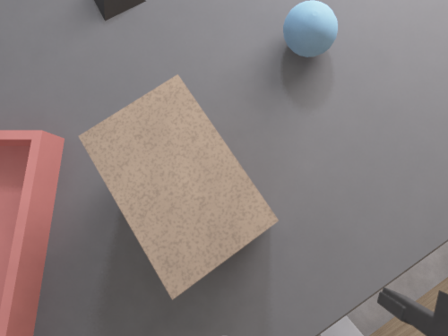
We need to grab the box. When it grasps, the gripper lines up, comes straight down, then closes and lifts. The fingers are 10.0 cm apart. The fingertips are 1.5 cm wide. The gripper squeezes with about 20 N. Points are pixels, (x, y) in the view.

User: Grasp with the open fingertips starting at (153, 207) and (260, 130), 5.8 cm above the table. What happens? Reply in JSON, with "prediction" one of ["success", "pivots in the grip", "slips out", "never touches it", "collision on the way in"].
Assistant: {"prediction": "collision on the way in"}
